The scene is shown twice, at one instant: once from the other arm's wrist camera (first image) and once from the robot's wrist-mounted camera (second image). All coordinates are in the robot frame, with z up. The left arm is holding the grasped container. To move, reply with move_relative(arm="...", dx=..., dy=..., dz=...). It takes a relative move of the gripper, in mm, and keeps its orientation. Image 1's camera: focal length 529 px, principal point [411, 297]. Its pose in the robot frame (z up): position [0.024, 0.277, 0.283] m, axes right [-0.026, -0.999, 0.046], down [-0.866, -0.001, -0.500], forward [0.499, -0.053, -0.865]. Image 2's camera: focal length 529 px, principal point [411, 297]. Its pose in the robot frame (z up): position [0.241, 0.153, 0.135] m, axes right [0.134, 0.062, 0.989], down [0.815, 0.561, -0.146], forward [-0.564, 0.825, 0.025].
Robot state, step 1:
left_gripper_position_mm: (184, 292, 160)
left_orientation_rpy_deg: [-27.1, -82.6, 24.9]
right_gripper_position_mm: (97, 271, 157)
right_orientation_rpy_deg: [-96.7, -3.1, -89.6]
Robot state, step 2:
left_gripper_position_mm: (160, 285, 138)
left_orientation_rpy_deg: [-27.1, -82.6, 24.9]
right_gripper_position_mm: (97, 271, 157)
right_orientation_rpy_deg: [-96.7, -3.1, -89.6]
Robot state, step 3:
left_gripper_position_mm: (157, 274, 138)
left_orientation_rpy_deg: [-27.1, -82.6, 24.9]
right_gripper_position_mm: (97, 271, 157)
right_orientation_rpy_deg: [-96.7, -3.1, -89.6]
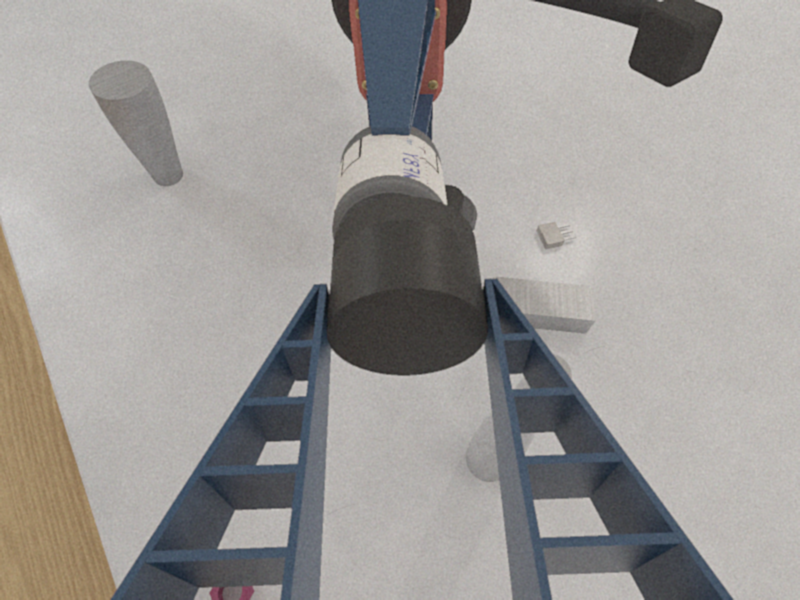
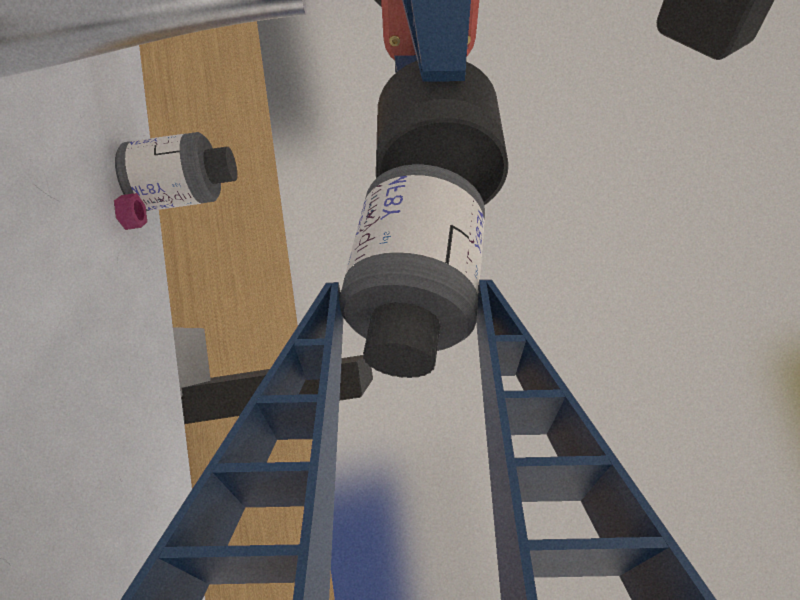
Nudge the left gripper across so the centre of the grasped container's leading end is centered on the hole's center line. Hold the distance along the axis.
move_relative(arm="left", dx=1, dy=-4, dz=6)
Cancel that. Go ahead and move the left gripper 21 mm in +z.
move_relative(arm="left", dx=0, dy=0, dz=21)
